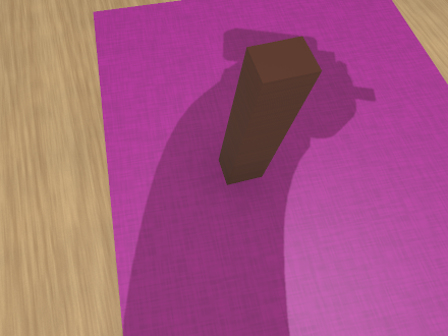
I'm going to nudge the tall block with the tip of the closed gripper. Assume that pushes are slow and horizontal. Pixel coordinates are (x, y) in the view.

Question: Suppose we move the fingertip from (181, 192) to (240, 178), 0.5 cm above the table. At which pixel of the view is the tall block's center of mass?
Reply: (256, 127)

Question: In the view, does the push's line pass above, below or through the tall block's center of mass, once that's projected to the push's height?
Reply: Below it

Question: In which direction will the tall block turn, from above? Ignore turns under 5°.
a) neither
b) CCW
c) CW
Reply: b
